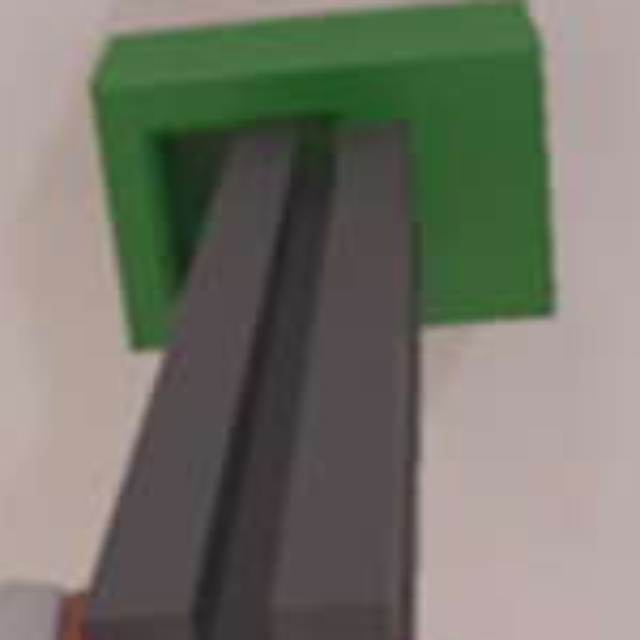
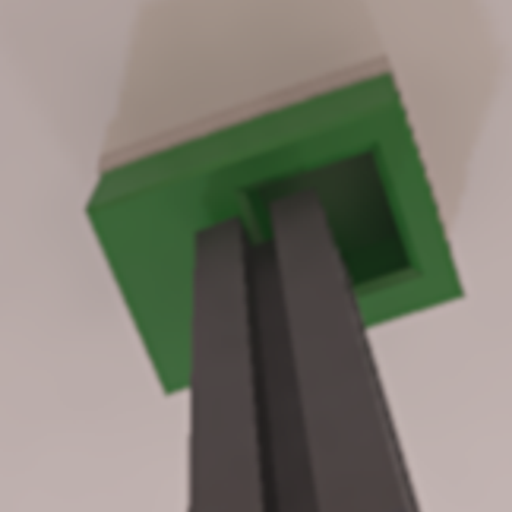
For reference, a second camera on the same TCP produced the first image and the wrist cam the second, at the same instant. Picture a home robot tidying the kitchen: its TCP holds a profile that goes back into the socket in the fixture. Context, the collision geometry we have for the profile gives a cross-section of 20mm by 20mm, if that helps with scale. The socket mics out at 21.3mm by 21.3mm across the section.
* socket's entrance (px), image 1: (253, 214)
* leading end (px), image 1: (331, 207)
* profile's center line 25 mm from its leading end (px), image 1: (319, 288)
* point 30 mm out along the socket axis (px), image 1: (241, 313)
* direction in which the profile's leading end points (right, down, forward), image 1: [0.09, -0.50, 0.86]
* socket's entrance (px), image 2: (330, 233)
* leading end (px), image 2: (276, 264)
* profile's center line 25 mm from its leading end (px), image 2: (285, 321)
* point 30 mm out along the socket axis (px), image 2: (338, 299)
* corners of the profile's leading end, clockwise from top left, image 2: (194, 231), (314, 186), (356, 298), (240, 340)
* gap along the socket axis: 3.1 mm
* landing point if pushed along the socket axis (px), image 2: (276, 258)
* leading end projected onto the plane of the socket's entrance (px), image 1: (331, 198)
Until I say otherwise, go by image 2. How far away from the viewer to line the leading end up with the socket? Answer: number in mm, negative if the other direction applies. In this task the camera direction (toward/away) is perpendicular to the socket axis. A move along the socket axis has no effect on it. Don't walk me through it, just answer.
-3.8
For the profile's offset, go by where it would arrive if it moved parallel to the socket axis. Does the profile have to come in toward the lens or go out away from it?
in
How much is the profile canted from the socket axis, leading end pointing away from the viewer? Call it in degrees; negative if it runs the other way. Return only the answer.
1
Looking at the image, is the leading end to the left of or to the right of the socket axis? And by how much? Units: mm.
left, 8.7 mm
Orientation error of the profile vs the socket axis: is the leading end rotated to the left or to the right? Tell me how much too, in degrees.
left, 3 degrees
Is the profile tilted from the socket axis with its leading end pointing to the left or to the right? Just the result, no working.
left
